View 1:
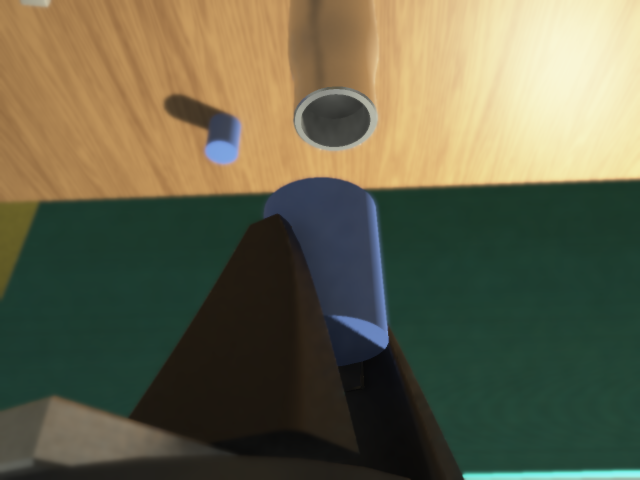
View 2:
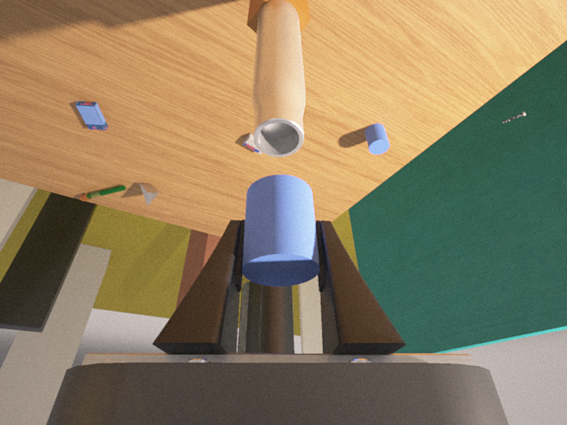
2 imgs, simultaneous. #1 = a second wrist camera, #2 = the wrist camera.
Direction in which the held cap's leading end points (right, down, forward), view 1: [-0.02, -0.83, 0.56]
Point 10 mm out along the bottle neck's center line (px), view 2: (278, 156)
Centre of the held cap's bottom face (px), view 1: (319, 212)
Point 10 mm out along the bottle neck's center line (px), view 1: (336, 150)
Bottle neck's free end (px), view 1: (335, 122)
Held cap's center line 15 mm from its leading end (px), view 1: (321, 270)
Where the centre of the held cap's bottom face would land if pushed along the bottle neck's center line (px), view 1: (319, 130)
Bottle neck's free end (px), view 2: (278, 139)
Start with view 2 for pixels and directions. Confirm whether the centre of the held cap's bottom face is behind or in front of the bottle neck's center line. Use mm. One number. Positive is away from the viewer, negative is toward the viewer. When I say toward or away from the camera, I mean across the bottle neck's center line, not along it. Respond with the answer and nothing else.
5
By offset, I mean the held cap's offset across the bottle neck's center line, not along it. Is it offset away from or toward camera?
Away
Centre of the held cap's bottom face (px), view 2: (279, 196)
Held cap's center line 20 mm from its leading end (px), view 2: (280, 241)
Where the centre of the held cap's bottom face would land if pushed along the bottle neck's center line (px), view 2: (279, 148)
